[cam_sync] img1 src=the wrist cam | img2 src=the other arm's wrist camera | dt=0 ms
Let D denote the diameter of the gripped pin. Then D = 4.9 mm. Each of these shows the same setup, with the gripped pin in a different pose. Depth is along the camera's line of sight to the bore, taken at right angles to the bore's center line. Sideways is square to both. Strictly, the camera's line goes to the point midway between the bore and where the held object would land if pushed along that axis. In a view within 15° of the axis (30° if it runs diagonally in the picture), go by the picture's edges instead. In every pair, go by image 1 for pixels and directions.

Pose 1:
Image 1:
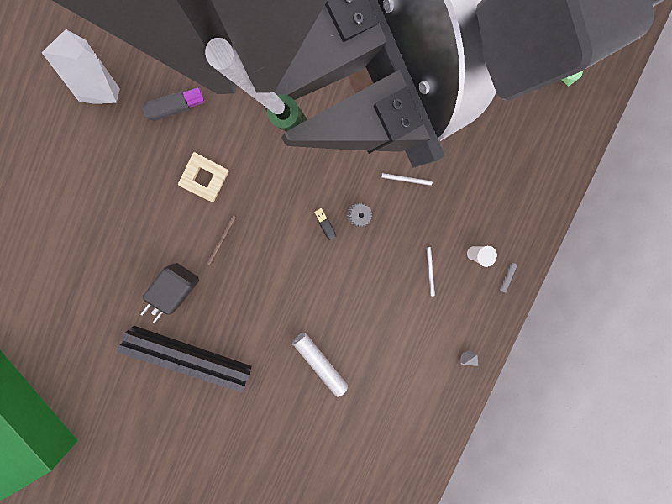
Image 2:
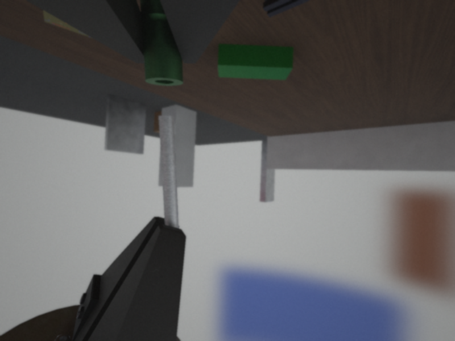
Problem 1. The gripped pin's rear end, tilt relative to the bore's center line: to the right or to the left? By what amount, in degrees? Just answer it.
0°
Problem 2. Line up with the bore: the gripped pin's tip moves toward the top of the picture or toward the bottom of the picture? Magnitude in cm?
0.0 cm
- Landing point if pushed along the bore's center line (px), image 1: (282, 111)
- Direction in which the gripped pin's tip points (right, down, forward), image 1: [0.01, -0.27, 0.96]

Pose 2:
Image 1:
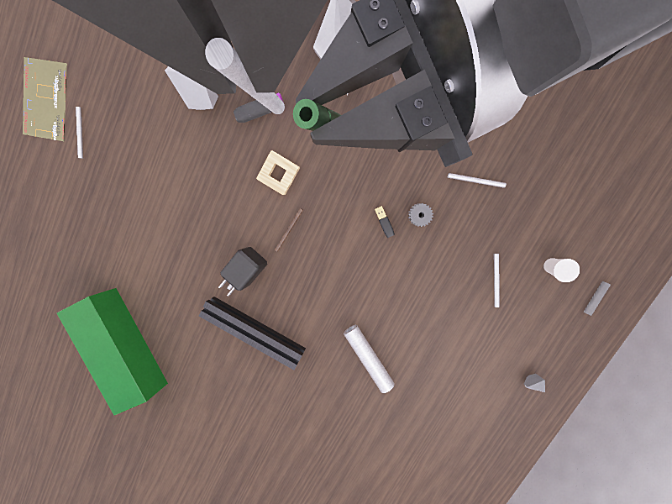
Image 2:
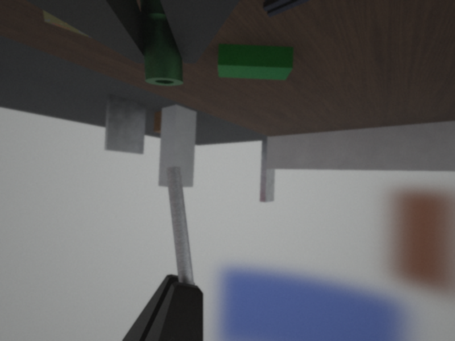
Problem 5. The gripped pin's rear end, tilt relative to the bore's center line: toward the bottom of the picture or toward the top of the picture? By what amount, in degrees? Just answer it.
5° up
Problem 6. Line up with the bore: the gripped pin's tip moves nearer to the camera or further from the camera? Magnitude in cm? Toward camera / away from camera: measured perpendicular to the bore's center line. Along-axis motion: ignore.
0.1 cm further
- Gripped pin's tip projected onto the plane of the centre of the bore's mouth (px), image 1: (307, 117)
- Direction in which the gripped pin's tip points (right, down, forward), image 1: [0.01, -0.27, 0.96]

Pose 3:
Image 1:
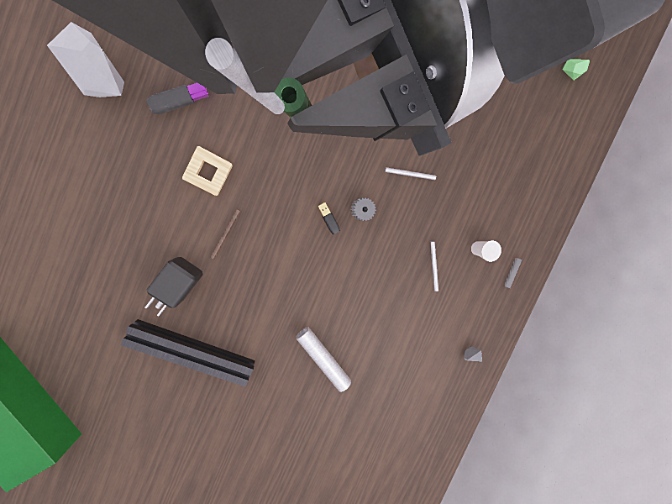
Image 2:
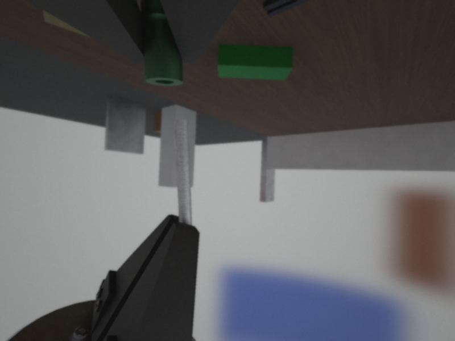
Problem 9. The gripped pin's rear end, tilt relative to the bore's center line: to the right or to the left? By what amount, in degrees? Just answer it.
0°
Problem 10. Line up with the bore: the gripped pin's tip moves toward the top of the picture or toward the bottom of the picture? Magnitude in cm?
0.6 cm up
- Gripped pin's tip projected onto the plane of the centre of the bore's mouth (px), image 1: (283, 111)
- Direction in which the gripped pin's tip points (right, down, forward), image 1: [0.01, -0.27, 0.96]

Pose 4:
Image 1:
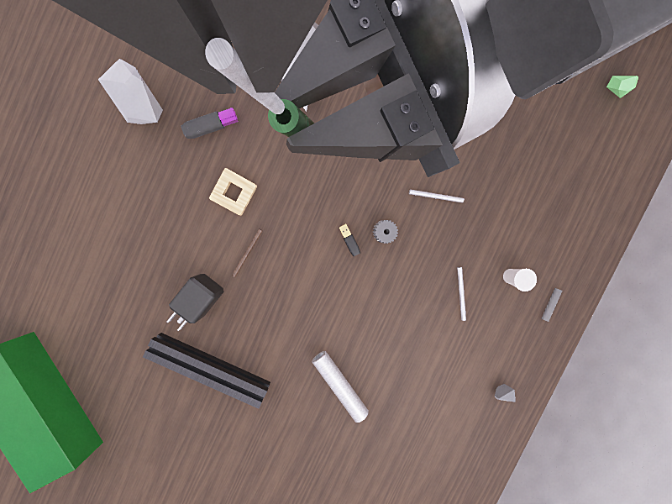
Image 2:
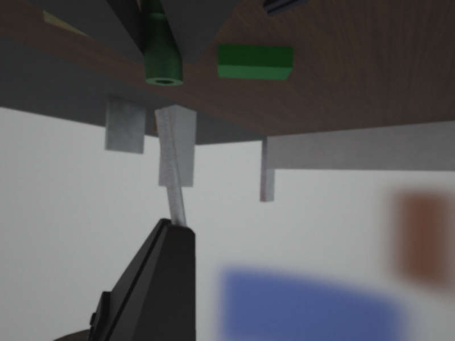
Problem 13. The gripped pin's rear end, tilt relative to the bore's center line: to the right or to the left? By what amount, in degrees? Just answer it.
7° right
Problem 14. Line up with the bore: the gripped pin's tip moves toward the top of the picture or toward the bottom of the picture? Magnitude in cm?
0.1 cm down
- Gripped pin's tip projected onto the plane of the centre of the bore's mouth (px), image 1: (284, 112)
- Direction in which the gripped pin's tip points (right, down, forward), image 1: [0.01, -0.27, 0.96]
